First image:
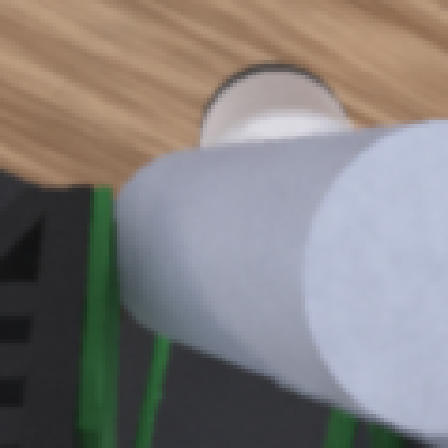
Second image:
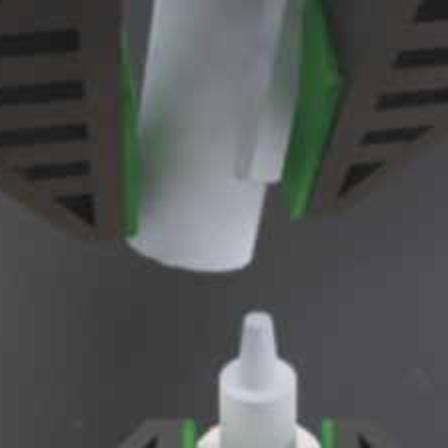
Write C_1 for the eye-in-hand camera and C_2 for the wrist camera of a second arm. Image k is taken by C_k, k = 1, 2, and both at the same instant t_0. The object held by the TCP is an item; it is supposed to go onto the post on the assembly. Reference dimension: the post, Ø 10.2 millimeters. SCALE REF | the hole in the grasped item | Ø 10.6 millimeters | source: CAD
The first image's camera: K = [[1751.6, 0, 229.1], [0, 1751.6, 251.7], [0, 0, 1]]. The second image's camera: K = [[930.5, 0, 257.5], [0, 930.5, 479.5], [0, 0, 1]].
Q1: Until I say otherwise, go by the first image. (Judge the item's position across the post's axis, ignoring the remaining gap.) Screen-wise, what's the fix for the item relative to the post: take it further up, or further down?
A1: Take it further down on the screen.
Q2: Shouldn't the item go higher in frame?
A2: No
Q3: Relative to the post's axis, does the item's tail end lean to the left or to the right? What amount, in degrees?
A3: 14 deg right
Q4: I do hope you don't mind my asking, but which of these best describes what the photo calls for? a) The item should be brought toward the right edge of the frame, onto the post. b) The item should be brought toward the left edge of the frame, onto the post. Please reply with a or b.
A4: a
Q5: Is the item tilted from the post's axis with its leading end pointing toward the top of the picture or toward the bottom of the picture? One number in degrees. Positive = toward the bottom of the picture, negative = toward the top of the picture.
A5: +8
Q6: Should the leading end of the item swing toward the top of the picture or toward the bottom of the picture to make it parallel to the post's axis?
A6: up
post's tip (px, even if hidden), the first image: (297, 248)
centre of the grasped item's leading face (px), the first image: (199, 245)
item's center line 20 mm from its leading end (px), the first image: (274, 255)
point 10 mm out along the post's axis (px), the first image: (303, 274)
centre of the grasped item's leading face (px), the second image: (187, 246)
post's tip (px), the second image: (258, 320)
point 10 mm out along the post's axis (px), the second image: (258, 242)
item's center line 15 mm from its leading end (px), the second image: (212, 102)
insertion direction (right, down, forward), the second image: [0.00, 0.71, 0.70]
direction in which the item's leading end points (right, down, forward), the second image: [-0.21, 0.82, 0.53]
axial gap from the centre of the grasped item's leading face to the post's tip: 9 mm
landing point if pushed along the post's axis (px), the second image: (192, 318)
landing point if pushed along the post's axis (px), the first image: (201, 223)
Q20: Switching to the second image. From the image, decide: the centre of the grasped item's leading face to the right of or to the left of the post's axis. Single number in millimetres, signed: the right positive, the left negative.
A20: -8
